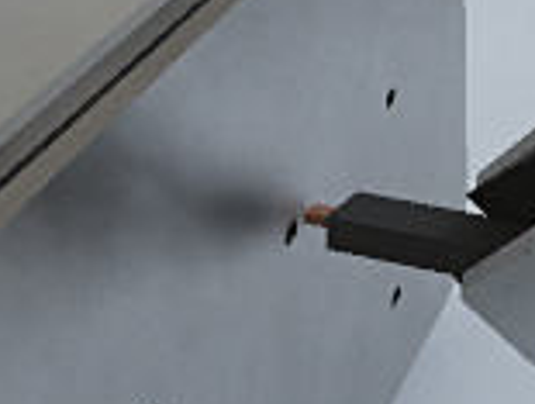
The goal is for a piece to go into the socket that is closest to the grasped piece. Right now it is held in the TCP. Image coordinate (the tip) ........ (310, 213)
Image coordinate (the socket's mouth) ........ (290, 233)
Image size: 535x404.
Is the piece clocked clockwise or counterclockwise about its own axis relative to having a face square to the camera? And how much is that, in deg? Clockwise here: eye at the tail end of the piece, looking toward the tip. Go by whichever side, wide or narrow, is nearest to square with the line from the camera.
Can't tell exactly from this view: somewhere between 7 deg counterclockwise and 57 deg counterclockwise. A closer look or another angle would help.
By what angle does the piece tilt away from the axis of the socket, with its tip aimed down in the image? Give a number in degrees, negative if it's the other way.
-4
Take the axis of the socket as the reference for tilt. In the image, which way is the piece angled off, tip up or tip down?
Tip up
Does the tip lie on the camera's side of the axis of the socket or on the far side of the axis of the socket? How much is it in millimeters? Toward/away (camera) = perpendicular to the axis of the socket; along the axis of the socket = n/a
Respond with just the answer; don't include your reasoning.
Far side, 6 mm
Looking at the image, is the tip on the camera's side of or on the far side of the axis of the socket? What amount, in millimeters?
Far side, 6 mm
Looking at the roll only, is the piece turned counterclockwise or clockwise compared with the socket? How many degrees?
Hard to tell from this view: probably between 44 deg clockwise and 6 deg counterclockwise. A closer look or another angle would help.
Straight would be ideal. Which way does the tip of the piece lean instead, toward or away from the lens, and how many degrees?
Away from the lens, 8°
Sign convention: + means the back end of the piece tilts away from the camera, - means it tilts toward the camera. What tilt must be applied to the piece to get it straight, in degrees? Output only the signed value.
+8
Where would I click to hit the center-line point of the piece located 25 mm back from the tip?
(478, 246)
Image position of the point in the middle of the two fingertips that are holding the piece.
(505, 276)
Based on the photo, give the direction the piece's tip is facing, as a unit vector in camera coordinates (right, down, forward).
[-0.89, -0.13, 0.44]
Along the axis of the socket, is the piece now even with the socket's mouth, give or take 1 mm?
Yes
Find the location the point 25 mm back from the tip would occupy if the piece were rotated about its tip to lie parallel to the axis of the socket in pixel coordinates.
(487, 233)
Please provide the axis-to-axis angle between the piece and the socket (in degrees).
9 deg
